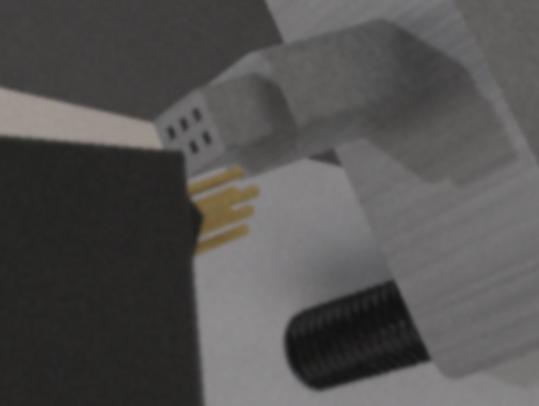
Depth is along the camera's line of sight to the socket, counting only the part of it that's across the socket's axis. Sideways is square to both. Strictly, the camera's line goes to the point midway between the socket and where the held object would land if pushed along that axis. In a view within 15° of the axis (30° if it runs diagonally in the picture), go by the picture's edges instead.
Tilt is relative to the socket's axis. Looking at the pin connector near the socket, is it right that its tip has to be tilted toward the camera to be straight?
No
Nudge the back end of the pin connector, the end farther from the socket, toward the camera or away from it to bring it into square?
Toward the camera
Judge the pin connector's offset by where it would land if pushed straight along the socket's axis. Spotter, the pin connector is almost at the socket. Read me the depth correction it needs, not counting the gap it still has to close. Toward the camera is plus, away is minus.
-10.2 mm
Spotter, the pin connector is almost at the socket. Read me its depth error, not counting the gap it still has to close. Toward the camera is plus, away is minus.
+10.2 mm
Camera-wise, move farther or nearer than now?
Farther
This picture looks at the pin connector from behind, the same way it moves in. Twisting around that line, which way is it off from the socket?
Counterclockwise.
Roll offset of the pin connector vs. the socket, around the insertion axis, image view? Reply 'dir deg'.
ccw 28.8
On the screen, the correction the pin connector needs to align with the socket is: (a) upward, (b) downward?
(a) upward
